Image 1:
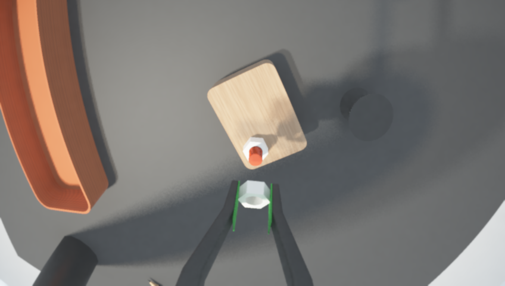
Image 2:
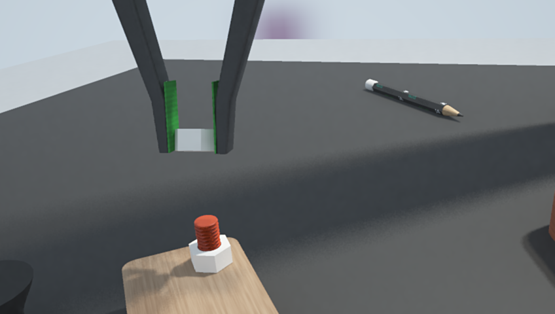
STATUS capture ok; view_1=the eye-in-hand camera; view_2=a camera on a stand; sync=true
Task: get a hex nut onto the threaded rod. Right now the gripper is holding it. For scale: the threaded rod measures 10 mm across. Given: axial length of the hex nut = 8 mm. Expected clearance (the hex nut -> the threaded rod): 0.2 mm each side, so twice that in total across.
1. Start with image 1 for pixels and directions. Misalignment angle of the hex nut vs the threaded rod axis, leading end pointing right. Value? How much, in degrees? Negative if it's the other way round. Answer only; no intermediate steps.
3
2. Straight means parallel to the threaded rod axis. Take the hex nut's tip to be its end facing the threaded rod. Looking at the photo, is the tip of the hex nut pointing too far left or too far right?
It's pointing too far right.
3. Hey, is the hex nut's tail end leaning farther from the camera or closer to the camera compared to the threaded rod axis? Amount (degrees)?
Farther, 21°
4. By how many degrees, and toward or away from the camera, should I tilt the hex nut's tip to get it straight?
21 degrees, away from the camera.
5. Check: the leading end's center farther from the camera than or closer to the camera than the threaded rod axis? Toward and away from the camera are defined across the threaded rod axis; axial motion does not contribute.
Farther
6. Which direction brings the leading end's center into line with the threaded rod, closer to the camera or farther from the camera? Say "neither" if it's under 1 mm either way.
Closer
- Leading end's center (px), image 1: (254, 188)
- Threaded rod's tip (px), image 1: (255, 160)
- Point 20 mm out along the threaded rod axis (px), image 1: (255, 176)
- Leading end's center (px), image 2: (196, 151)
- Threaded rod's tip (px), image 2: (205, 220)
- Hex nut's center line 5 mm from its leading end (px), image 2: (196, 138)
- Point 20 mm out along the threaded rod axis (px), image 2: (198, 176)
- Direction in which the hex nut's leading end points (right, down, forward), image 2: [-0.01, 1.00, 0.04]
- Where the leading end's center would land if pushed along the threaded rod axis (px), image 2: (206, 218)
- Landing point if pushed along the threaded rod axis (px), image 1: (255, 162)
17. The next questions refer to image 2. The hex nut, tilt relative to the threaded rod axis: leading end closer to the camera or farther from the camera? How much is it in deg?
Closer, 19°
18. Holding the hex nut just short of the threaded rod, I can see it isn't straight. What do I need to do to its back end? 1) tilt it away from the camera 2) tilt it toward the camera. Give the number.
2
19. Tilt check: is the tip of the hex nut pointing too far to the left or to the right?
left
